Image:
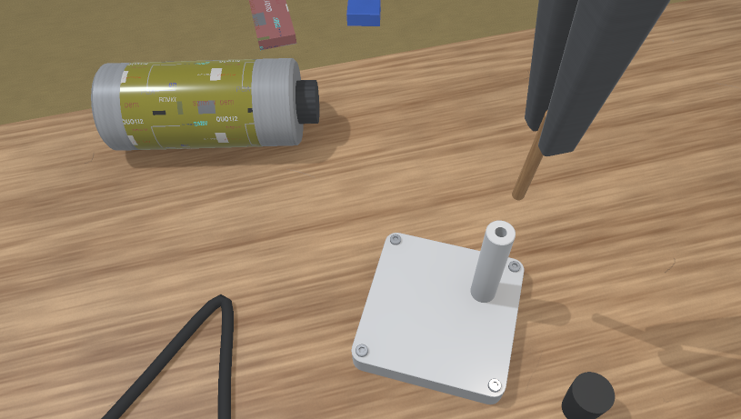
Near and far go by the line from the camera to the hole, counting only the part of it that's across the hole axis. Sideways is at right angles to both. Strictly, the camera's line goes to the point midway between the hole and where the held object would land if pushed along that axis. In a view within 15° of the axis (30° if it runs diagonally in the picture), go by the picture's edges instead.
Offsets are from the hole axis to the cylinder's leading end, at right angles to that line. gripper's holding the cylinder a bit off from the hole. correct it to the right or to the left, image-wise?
to the left

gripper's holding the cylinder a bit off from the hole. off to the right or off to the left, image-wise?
to the right

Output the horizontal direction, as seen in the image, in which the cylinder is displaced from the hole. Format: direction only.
right

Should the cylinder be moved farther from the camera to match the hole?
No

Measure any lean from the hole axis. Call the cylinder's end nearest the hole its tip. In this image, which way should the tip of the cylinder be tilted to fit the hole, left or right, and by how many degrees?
Right, 3 degrees

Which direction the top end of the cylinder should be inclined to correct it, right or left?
It should be inclined to the left.

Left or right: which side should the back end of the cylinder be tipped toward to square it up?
Left

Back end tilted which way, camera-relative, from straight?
Toward the camera.

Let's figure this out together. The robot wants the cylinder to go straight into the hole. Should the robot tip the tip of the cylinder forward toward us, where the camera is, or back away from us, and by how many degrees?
Forward toward us, 9 degrees.

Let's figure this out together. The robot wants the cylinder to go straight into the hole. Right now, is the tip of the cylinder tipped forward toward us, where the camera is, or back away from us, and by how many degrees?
Back away from us, 9 degrees.
